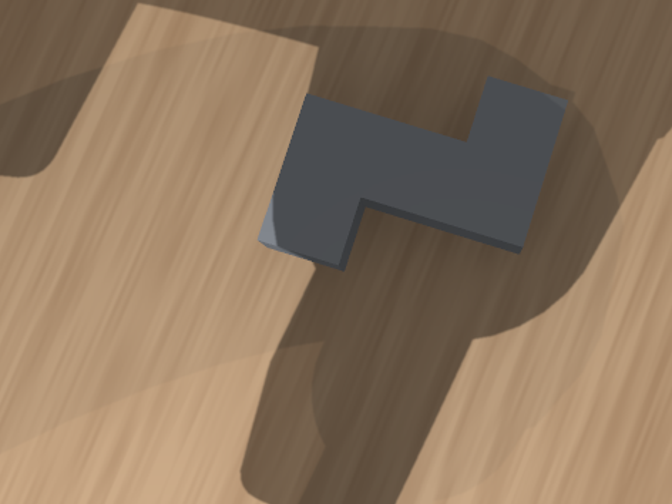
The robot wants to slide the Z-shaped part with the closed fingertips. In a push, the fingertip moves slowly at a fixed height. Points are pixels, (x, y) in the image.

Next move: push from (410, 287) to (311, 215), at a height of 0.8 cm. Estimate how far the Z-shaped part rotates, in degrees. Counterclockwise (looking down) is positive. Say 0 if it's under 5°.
-20
